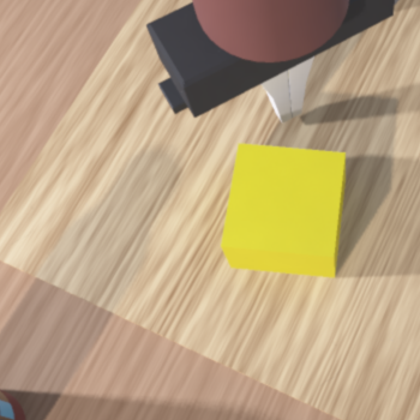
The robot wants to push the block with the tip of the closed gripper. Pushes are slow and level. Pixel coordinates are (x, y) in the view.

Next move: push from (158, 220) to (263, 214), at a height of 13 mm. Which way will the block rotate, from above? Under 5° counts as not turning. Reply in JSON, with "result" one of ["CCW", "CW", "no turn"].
{"result": "no turn"}
